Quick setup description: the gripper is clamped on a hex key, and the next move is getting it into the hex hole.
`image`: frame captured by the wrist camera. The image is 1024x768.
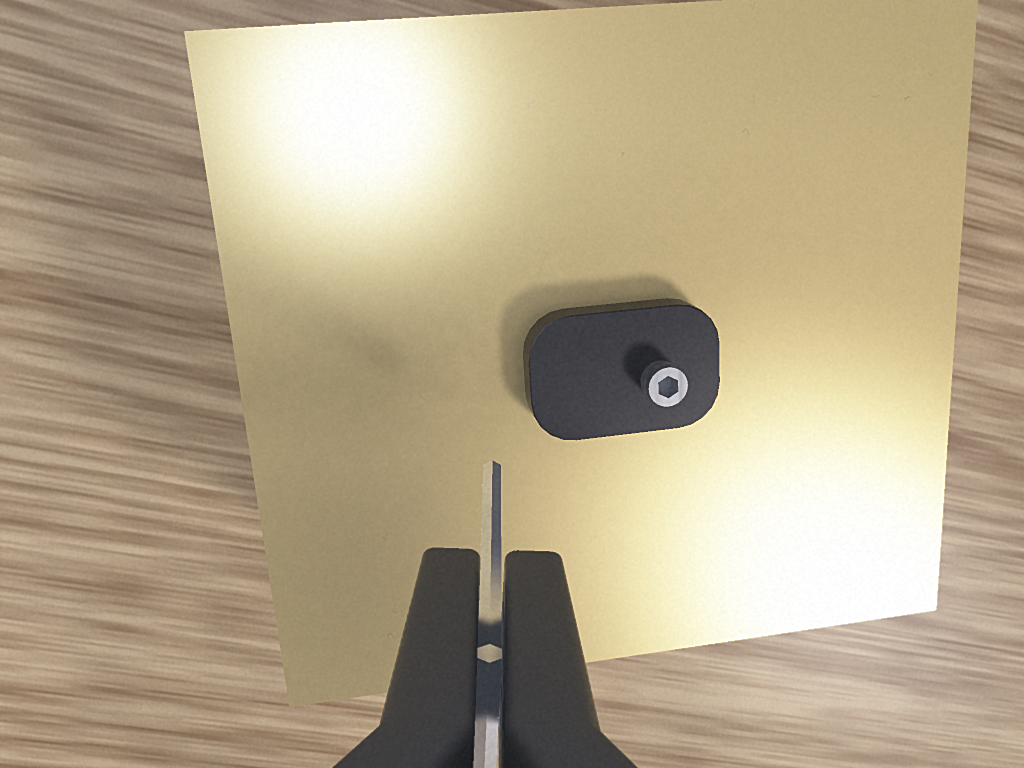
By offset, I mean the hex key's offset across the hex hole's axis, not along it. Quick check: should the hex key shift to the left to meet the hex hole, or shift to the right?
It should shift to the right.

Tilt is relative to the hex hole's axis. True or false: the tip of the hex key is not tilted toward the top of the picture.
False

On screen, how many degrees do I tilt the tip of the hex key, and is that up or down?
7°, down

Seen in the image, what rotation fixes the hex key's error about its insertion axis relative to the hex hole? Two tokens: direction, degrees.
anticlockwise 6

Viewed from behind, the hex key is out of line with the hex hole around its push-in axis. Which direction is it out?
Clockwise

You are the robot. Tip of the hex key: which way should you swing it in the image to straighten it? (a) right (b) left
b

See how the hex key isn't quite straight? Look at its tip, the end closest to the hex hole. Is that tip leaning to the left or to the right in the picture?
Right

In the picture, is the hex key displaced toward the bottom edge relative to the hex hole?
Yes

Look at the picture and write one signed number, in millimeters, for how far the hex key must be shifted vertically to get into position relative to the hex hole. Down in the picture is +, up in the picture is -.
-9.9 mm
